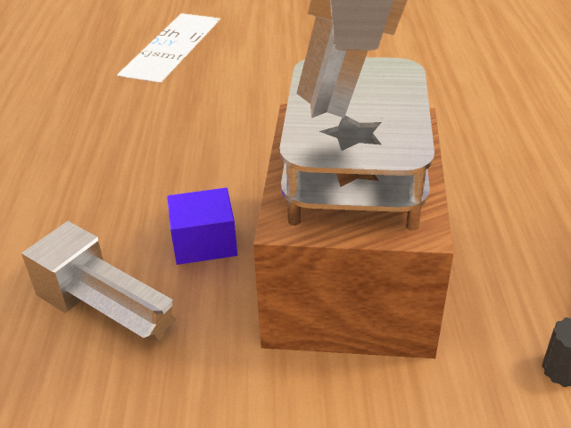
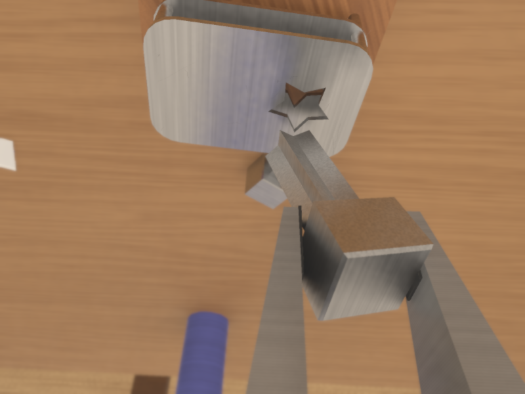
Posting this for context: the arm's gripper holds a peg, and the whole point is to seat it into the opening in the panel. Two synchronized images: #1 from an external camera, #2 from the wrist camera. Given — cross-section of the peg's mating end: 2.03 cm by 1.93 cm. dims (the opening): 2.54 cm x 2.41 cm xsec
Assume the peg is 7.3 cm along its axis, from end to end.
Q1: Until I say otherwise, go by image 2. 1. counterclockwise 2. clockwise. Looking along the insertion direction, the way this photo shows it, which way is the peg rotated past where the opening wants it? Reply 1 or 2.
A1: 2
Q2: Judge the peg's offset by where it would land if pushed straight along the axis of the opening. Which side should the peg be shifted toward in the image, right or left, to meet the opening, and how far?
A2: Right, 4.7 mm
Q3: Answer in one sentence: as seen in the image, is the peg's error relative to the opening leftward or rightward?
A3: Its error is leftward.
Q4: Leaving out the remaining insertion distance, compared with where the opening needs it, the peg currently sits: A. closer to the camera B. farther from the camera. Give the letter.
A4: B
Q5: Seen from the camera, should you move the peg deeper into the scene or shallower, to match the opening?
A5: Shallower
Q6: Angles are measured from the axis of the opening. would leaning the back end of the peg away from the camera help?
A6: yes
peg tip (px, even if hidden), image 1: (323, 102)
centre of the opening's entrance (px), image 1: (353, 132)
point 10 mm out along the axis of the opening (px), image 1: (354, 109)
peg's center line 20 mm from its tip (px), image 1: (334, 65)
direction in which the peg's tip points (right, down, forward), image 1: [-0.15, 0.52, 0.84]
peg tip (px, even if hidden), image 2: (289, 147)
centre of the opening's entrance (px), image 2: (300, 107)
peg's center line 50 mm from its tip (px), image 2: (340, 230)
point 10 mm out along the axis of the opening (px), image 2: (300, 123)
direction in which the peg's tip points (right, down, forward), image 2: [-0.27, -0.61, 0.75]
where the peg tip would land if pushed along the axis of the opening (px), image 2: (289, 128)
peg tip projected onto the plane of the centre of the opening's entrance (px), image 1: (323, 128)
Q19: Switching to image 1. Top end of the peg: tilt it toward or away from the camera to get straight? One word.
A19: away
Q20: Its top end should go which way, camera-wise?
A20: Away from the camera.
